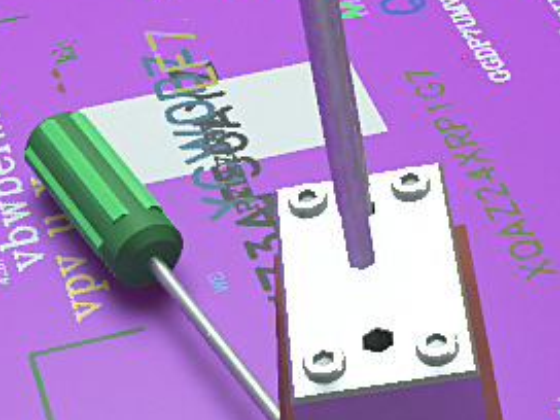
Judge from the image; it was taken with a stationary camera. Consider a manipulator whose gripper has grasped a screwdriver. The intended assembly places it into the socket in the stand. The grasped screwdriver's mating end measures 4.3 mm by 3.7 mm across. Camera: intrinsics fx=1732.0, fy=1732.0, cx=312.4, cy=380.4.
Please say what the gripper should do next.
It's lined up and straight, so slide it straight in.
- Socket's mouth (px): [377, 340]
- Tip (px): [362, 260]
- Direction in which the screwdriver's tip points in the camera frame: [0.15, 0.66, 0.74]
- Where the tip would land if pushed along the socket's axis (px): [376, 339]
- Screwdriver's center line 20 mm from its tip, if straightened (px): [342, 152]
